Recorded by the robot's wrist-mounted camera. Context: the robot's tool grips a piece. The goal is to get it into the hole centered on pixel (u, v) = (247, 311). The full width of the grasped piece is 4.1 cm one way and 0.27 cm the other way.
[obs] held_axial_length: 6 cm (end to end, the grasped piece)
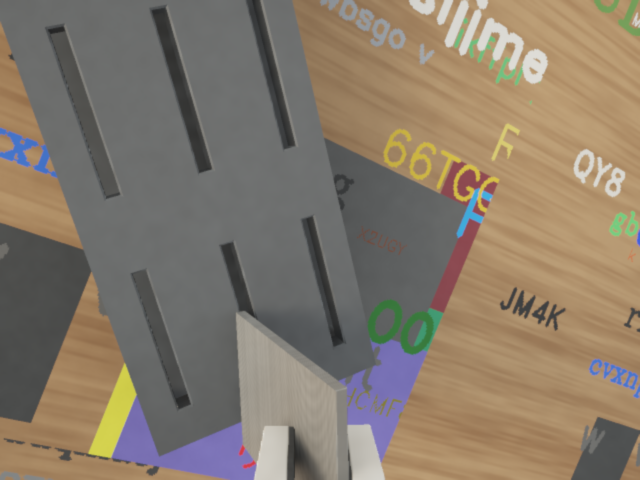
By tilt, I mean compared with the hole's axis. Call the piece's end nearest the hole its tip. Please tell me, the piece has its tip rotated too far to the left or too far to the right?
Too far to the left.
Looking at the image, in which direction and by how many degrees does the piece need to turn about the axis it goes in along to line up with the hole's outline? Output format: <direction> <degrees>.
counterclockwise 13
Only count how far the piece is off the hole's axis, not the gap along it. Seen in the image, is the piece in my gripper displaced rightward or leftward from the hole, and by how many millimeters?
Leftward, 1.8 mm
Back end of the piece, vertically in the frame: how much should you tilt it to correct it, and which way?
2°, down
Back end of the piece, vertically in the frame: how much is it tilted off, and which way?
2°, up
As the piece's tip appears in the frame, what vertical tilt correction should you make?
Tip tilted up
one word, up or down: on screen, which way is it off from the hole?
down
